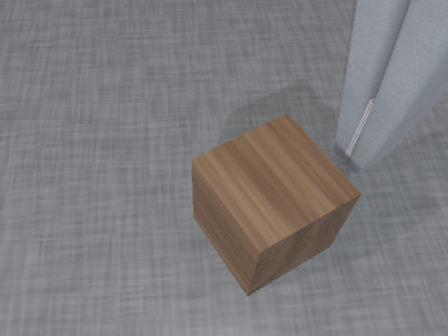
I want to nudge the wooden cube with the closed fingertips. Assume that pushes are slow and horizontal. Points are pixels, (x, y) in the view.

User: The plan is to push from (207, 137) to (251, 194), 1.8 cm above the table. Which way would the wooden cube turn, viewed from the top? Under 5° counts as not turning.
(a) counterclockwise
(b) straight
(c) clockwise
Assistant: b
